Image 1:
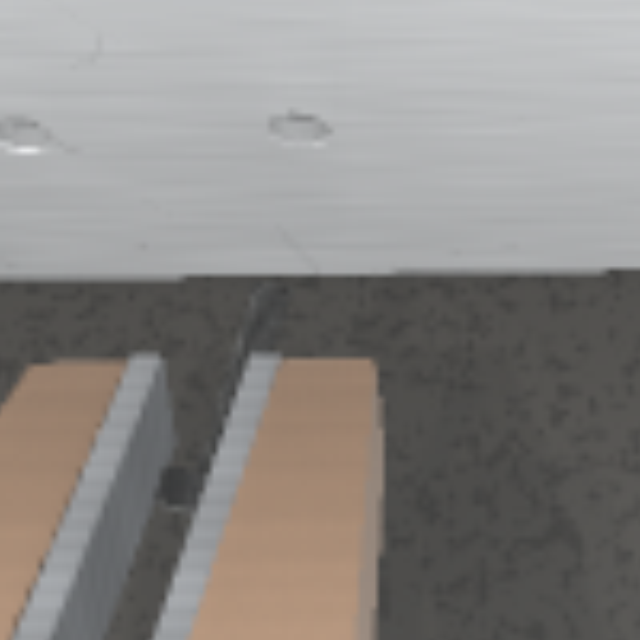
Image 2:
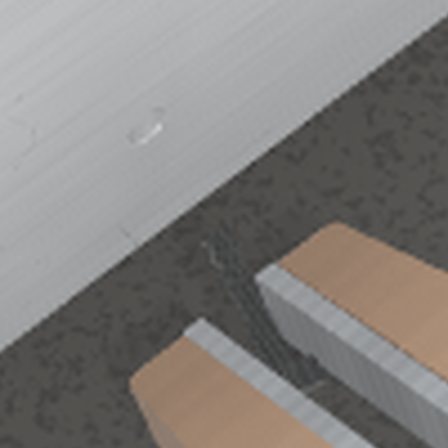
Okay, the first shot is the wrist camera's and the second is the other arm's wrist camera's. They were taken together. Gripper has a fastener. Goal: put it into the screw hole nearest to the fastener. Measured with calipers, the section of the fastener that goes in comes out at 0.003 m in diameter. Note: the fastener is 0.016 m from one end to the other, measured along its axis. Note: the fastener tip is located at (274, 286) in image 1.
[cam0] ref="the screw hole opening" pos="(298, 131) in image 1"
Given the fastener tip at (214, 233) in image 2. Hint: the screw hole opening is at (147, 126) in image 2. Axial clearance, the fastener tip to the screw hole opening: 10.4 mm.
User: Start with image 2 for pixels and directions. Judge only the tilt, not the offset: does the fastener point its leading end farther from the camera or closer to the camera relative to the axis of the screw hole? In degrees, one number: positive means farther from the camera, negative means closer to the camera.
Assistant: -11

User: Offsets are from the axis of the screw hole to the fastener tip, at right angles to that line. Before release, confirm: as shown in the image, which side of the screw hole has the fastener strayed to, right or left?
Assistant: Left

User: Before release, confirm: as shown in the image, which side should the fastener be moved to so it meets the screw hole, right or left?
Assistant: Right

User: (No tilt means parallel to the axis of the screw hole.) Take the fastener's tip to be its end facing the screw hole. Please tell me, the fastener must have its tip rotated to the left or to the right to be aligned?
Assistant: To the left.

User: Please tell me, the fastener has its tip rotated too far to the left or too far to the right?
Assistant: Too far to the right.

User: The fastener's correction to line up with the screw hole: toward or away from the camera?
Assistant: Toward
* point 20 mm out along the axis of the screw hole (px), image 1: (260, 384)
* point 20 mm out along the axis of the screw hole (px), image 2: (296, 279)
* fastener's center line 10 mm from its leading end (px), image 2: (264, 334)
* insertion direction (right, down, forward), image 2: [-0.66, -0.67, 0.35]
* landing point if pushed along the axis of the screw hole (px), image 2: (140, 155)
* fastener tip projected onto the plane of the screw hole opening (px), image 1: (293, 160)
